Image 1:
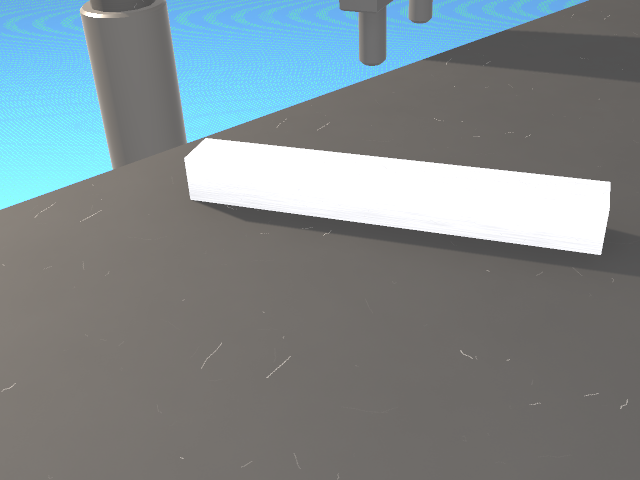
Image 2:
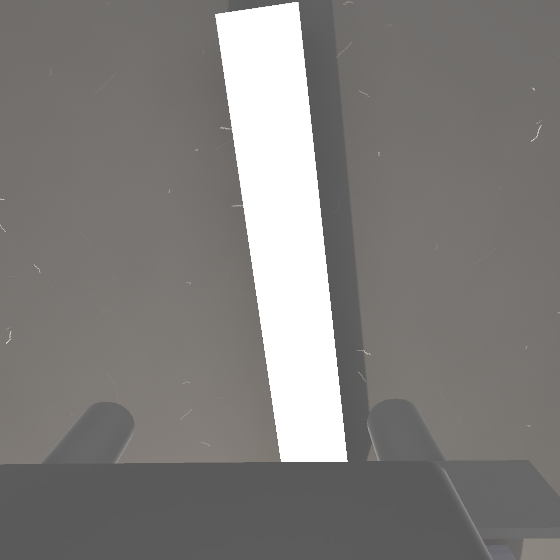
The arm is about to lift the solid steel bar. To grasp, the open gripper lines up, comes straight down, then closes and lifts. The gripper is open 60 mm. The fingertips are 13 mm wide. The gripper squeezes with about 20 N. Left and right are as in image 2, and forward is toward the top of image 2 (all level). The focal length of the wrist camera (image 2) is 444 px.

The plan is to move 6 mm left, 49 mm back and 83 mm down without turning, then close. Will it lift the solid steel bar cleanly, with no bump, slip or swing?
No.

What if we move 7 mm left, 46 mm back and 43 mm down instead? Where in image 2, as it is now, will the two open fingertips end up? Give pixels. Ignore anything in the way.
[164, 465] and [321, 463]

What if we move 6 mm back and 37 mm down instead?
[173, 378] and [346, 376]

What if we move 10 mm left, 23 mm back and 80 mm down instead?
[175, 369] and [309, 368]
